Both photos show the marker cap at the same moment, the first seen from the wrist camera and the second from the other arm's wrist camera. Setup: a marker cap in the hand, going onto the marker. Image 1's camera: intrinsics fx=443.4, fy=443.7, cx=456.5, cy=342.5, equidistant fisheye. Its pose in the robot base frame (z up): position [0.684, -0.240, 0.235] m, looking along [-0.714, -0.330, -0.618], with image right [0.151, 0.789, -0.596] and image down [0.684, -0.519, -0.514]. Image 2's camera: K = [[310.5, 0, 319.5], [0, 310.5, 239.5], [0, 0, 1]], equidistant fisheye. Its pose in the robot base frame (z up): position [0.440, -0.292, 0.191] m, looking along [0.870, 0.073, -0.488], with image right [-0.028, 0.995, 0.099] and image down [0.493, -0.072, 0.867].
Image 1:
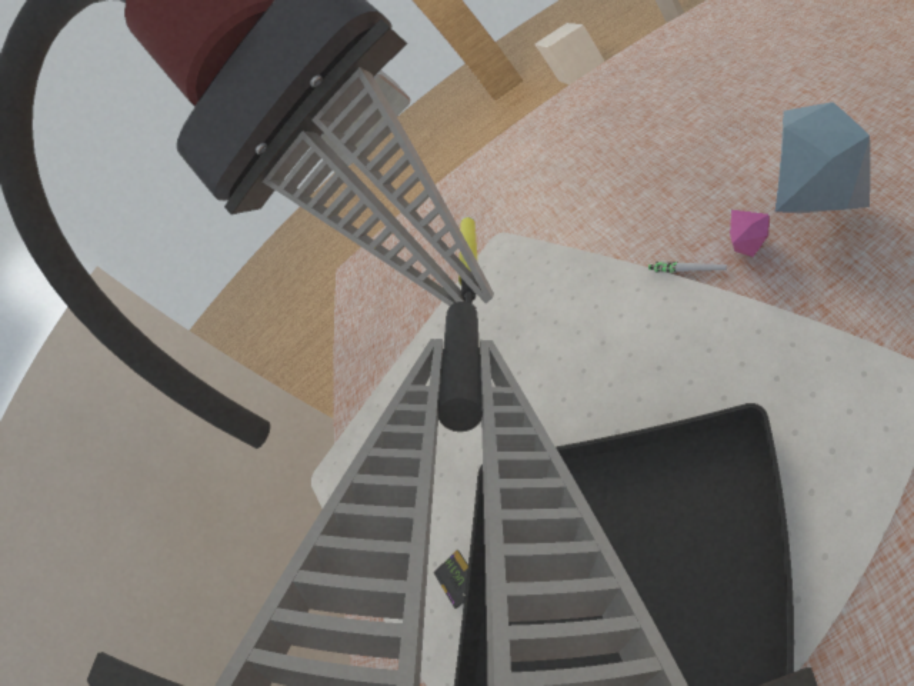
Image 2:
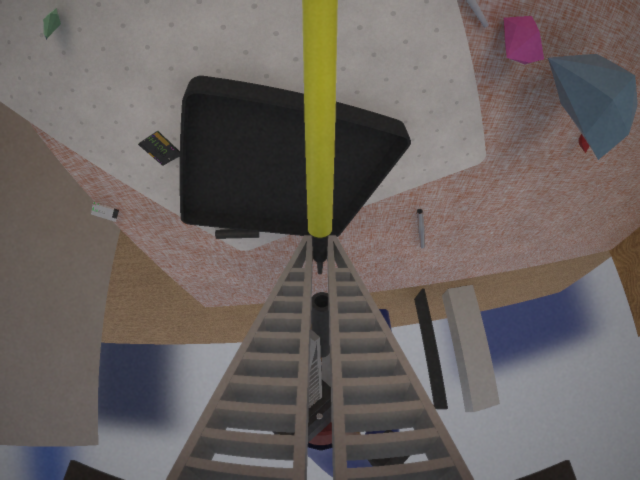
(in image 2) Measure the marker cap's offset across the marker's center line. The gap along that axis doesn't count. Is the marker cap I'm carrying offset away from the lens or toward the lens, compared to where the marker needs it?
It's offset toward the lens.
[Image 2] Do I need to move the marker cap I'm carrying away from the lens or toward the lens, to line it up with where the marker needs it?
I need to move it away from the lens.
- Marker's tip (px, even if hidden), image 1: [469, 306]
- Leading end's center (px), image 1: [461, 315]
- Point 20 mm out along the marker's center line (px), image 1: [469, 334]
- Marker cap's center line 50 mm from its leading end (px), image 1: [460, 413]
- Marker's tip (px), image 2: [319, 272]
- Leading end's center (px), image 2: [322, 301]
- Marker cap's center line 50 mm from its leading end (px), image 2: [321, 348]
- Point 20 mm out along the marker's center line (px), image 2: [319, 299]
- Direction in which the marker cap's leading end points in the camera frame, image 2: [0.00, -0.71, -0.70]
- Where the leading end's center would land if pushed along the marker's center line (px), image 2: [322, 281]
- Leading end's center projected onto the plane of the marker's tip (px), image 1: [462, 296]
